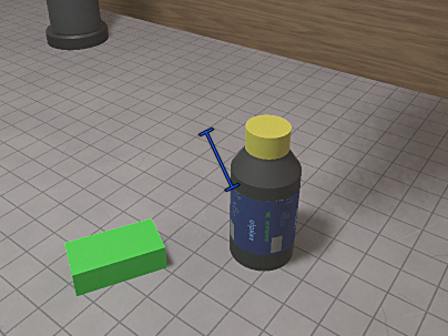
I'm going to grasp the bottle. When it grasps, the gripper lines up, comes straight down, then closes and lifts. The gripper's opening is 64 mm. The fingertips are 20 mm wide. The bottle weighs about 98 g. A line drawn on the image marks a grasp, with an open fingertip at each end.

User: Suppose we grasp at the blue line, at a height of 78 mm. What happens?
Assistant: The fingers miss it, and close on air.
